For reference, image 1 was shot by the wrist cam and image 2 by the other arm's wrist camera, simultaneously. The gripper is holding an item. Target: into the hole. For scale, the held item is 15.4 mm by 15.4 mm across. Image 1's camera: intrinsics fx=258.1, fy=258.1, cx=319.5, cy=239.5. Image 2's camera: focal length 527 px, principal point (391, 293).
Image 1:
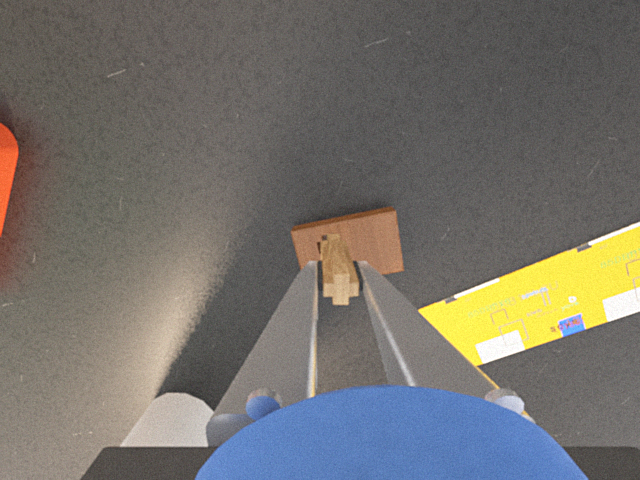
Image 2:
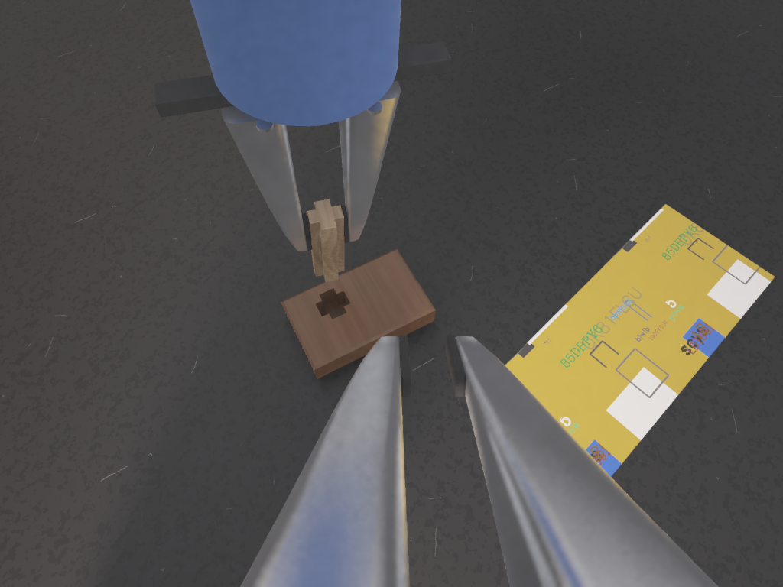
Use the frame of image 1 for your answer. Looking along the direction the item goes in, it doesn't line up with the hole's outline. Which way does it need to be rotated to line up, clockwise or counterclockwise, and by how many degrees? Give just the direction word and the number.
counterclockwise 13
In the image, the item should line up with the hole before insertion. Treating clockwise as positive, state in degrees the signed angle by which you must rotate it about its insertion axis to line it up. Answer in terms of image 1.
-13°
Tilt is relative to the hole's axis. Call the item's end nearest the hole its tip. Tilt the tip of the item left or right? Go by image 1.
Right
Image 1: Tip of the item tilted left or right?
Left
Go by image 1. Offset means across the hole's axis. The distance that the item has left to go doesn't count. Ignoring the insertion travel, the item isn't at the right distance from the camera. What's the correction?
Move it farther from the camera.
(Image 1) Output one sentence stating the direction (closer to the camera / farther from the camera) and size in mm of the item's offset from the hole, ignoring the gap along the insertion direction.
The item is 8.9 mm closer to the camera.
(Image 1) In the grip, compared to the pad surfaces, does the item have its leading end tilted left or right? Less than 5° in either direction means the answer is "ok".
ok
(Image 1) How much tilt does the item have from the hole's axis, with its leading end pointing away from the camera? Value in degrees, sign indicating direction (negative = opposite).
-3
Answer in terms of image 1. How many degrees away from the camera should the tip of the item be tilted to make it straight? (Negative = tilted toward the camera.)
3°
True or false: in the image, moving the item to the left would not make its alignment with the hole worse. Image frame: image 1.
True
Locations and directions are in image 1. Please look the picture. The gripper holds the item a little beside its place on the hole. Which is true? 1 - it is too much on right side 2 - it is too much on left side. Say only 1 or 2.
1
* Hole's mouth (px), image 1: (329, 245)
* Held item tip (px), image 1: (333, 245)
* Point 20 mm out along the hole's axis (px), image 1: (329, 256)
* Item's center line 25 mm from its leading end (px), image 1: (336, 263)
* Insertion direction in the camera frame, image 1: [0.06, -0.32, 0.94]
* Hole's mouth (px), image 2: (332, 303)
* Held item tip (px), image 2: (328, 268)
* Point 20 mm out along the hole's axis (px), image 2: (328, 286)
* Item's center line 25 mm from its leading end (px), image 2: (327, 243)
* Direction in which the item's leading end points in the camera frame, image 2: [-0.08, 0.44, 0.89]
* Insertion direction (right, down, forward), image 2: [0.01, 0.46, 0.89]
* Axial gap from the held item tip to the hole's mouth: 23.5 mm
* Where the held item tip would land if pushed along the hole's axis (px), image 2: (333, 289)
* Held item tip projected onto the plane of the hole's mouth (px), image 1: (333, 234)
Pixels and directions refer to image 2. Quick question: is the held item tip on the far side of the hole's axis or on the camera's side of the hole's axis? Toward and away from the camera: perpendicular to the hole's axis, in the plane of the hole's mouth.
Far side
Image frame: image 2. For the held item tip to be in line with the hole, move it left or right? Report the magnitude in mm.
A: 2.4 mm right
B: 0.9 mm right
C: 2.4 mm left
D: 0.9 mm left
C
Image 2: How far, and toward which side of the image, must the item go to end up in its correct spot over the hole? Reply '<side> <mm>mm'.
left 2.4mm
